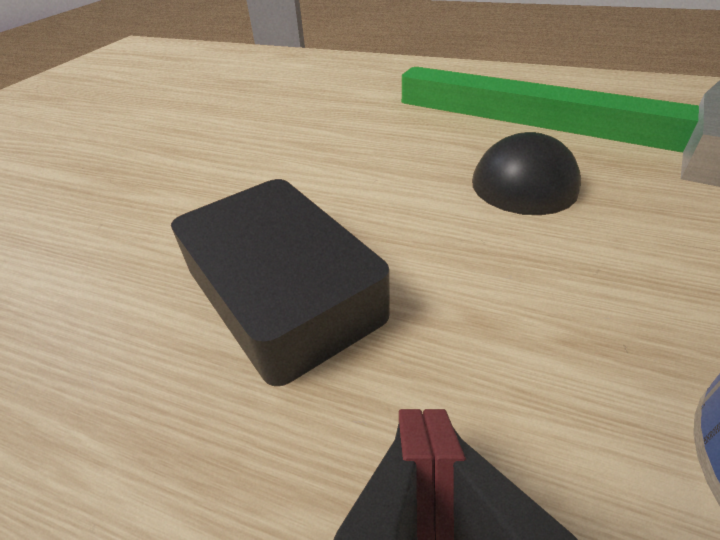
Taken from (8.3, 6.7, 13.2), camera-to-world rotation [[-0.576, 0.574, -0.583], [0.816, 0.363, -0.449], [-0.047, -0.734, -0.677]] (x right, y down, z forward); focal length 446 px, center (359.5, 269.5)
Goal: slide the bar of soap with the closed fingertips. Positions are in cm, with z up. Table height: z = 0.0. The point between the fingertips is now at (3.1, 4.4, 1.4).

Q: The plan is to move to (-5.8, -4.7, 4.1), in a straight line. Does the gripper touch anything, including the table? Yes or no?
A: Yes
